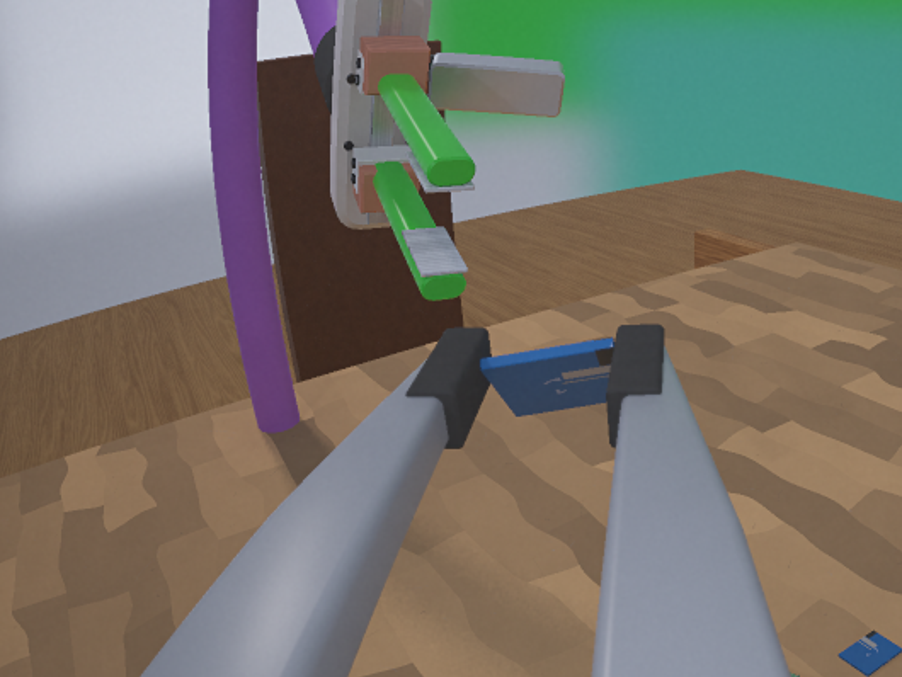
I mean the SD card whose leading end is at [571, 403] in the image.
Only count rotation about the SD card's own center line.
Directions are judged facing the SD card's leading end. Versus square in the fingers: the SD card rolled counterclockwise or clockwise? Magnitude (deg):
9 degrees clockwise

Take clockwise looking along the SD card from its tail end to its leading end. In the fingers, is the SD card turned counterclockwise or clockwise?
Counterclockwise
